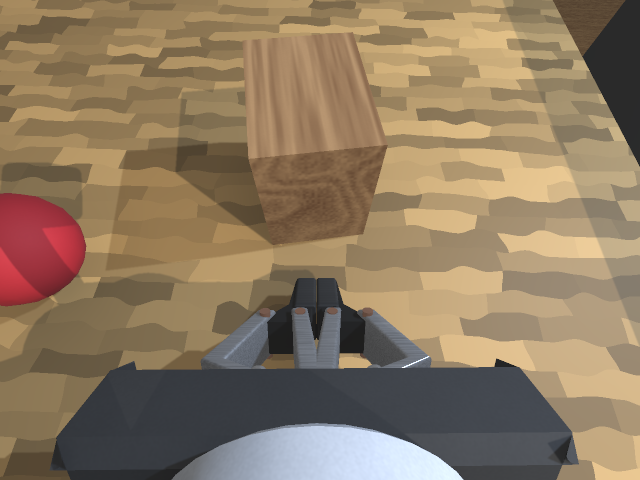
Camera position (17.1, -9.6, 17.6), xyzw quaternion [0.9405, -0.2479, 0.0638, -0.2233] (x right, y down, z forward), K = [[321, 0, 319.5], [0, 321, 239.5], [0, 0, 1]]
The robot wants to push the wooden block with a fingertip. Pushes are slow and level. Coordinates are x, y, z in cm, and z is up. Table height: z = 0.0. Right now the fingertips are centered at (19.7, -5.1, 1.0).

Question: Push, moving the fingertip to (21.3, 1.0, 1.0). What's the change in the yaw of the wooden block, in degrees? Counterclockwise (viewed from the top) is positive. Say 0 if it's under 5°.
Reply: -14

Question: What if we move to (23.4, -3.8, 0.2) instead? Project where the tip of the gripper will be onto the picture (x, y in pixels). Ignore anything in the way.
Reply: (359, 249)

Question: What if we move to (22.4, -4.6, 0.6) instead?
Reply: (353, 264)

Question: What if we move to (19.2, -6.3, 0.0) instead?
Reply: (320, 321)
